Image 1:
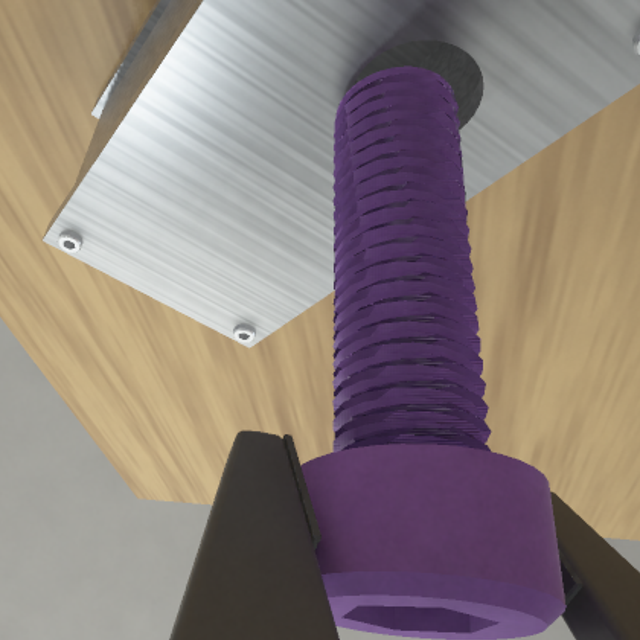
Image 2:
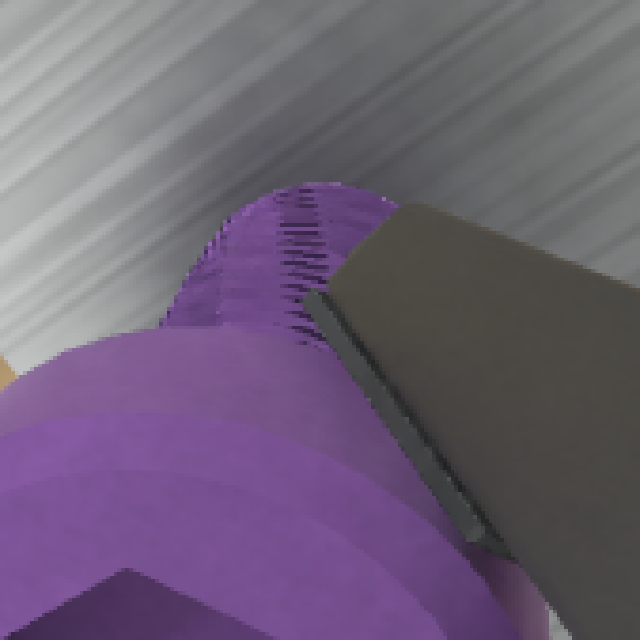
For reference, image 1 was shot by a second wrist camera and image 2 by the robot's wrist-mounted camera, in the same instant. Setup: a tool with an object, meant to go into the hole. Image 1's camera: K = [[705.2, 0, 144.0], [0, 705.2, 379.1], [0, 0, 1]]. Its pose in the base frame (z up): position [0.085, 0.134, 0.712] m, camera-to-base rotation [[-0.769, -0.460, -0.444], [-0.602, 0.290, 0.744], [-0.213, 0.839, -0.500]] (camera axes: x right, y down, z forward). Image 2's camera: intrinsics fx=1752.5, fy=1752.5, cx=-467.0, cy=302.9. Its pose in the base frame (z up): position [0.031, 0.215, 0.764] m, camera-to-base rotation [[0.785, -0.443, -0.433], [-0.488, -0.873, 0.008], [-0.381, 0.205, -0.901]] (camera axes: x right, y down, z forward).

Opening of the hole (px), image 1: [414, 98]
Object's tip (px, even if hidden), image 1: [393, 112]
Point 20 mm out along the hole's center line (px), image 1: [412, 181]
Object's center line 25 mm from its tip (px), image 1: [399, 228]
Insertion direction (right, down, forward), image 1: [0.21, -0.84, 0.50]
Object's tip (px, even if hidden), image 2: [322, 293]
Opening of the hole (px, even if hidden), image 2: [334, 330]
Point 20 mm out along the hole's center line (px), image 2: [342, 388]
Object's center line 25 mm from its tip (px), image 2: [291, 378]
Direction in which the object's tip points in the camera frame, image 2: [0.47, -0.25, 0.85]
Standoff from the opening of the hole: 1.2 mm
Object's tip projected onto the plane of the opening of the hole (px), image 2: [322, 290]
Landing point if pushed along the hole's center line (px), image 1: [394, 107]
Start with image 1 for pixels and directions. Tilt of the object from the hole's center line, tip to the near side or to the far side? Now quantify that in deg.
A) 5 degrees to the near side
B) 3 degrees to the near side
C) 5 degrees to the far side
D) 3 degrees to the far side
A
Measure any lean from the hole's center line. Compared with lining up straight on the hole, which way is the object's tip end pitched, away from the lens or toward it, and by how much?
Toward the lens, 5°
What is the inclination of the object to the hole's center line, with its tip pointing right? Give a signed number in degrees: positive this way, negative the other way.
-4
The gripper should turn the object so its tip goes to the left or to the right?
So the tip goes to the right.
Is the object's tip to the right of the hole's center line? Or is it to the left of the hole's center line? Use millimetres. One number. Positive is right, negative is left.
-3.2
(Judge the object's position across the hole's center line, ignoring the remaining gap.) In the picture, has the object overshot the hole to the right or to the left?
It has overshot to the left.
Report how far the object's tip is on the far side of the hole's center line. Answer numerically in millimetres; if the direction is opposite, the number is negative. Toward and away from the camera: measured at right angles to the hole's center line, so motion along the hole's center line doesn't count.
1.5
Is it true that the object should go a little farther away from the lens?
No
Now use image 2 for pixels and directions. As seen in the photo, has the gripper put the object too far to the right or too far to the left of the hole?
It has put it too far to the left.
